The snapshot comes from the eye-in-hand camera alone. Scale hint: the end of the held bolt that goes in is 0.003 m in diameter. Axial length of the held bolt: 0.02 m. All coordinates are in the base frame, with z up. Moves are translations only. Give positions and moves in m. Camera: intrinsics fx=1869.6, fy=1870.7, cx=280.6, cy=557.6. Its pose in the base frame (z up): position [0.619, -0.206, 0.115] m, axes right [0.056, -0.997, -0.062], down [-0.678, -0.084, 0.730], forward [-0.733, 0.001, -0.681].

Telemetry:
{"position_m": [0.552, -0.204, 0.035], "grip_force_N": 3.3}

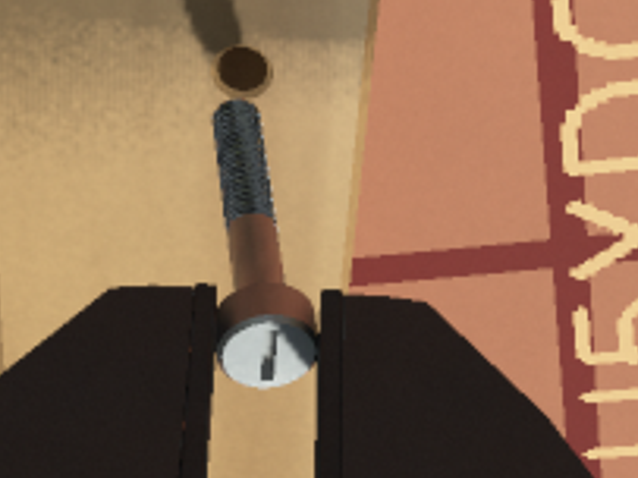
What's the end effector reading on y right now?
-0.204 m
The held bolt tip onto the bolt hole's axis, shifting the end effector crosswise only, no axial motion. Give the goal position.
[0.552, -0.204, 0.035]
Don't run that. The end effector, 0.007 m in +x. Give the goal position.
[0.559, -0.204, 0.035]
